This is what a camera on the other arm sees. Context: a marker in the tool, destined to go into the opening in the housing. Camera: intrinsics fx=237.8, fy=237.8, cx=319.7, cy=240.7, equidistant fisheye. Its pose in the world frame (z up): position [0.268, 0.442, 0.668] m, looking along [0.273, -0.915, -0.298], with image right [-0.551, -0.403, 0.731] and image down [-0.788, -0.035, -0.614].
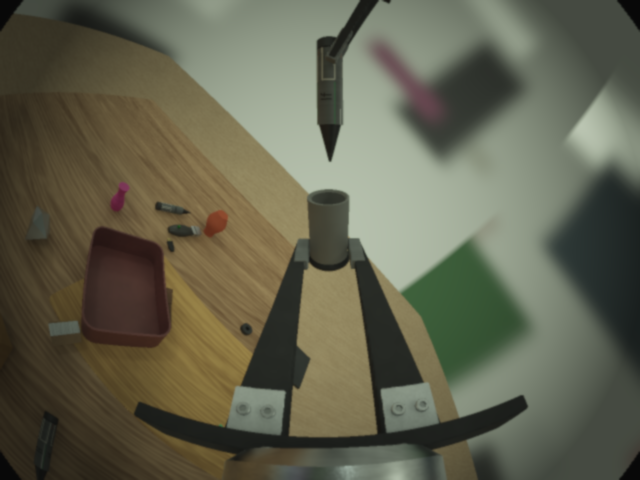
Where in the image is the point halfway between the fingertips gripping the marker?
[329, 66]

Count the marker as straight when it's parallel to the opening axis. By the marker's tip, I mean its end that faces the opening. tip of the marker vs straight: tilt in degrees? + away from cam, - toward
-10°

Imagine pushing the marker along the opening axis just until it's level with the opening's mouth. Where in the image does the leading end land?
[330, 179]

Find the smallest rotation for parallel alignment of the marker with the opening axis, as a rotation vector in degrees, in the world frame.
[-6, -3, 7]

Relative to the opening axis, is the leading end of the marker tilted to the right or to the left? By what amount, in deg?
left, 1 deg

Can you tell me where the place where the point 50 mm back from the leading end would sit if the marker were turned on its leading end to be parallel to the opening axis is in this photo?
[328, 86]

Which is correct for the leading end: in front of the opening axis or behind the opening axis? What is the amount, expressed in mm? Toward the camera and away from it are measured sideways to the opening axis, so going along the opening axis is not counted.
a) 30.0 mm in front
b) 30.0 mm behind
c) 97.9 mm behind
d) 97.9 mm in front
b

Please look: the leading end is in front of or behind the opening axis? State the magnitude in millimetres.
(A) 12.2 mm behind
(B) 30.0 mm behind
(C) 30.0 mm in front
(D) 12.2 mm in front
B

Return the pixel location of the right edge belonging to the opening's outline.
[345, 196]

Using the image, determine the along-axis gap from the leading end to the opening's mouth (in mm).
12.6 mm

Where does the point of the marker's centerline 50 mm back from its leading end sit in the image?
[329, 88]

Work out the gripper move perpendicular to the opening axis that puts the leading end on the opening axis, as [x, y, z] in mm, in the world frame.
[-18.7, 23.1, -4.4]

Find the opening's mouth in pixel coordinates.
[328, 196]

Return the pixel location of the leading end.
[330, 161]

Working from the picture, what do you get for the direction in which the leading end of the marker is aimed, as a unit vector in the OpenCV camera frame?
[0.01, 0.91, 0.41]
